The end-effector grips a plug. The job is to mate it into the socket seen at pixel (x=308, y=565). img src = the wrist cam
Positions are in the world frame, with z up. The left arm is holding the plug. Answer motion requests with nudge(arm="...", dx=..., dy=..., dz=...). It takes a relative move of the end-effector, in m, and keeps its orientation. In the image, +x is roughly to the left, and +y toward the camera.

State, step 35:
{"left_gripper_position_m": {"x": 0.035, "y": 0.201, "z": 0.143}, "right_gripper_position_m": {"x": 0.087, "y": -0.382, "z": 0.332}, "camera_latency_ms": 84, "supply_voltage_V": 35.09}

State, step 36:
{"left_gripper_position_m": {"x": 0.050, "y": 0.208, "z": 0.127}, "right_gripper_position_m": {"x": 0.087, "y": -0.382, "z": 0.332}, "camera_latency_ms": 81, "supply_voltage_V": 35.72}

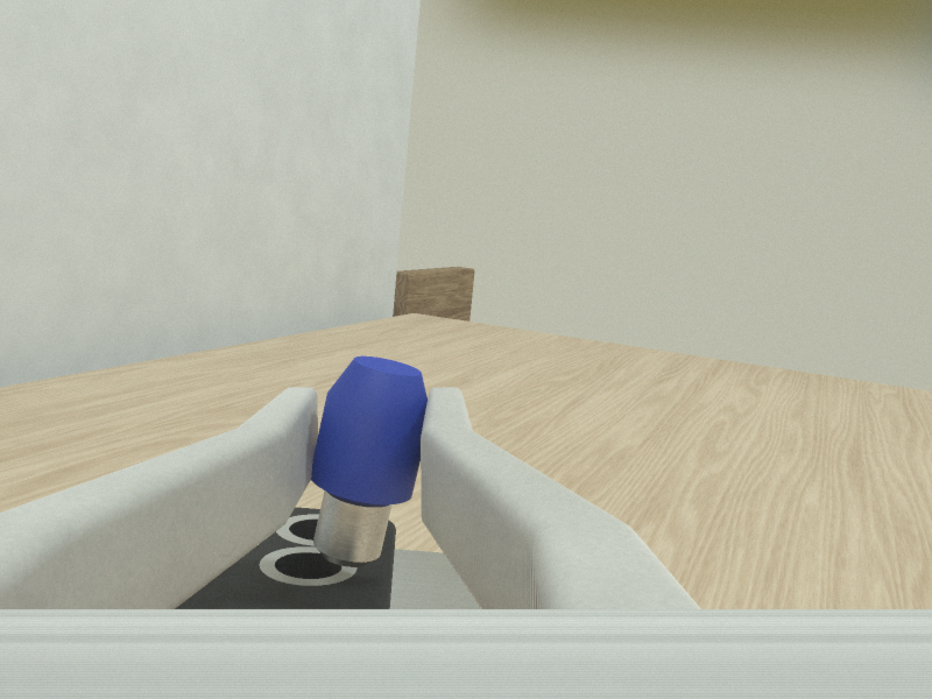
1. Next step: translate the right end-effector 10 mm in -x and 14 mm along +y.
nudge(arm="right", dx=-0.010, dy=0.014, dz=0.000)
